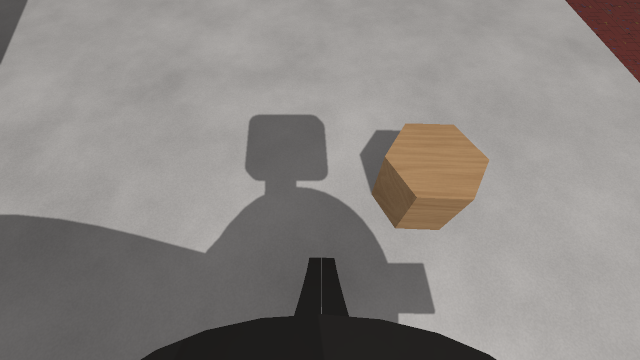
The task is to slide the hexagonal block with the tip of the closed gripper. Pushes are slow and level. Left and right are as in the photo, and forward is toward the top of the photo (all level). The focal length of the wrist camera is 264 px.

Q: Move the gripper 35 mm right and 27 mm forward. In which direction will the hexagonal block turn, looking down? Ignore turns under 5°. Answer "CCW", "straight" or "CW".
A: straight

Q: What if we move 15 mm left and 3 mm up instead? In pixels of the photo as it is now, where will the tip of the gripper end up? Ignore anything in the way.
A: (282, 263)

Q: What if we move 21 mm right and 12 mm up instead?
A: (381, 257)
